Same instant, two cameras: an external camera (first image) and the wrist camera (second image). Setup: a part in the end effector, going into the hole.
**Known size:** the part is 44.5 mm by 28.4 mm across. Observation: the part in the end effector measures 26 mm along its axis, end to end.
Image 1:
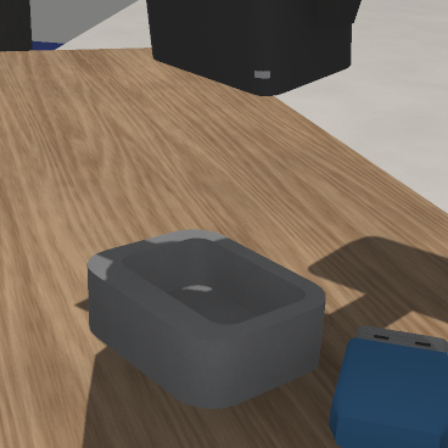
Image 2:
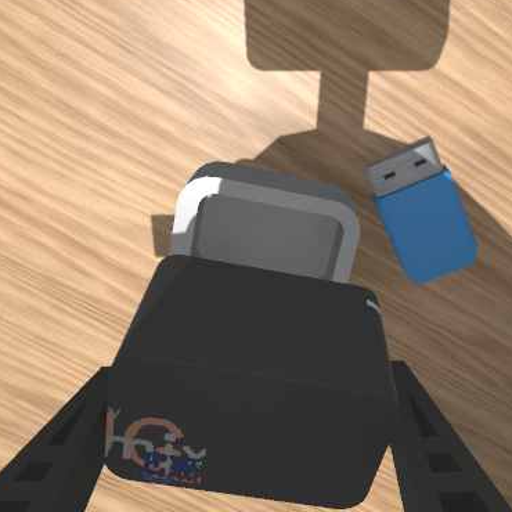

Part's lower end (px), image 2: (260, 325)
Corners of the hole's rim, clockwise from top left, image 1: (114, 259), (201, 235), (314, 295), (222, 329)
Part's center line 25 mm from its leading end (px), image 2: (248, 432)
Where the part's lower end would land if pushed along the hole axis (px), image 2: (272, 226)
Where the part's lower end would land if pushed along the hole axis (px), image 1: (236, 270)
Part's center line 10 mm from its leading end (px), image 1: (246, 18)
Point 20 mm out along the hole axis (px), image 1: (214, 205)
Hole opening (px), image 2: (265, 249)
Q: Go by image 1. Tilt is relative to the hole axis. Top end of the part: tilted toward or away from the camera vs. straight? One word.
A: toward
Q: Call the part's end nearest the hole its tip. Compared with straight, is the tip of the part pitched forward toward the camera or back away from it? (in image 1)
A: The tip is pitched back away from the camera.
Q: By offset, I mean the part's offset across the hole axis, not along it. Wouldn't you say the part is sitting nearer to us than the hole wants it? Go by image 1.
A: No
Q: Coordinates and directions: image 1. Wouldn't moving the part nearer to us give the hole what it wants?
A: Yes
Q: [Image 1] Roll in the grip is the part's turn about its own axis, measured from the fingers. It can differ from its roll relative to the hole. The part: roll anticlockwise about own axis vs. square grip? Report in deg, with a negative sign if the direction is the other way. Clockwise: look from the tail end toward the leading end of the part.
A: -13
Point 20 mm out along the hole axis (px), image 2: (261, 278)
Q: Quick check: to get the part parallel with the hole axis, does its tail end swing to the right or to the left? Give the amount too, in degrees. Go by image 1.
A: Right, 6 degrees
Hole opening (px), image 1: (211, 277)
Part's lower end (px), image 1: (248, 60)
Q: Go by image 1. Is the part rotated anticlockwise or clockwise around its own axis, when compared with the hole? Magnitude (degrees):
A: 0 degrees
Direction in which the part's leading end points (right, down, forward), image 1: [0.08, 0.83, 0.55]
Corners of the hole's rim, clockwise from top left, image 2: (200, 190), (347, 219), (326, 303), (186, 277)
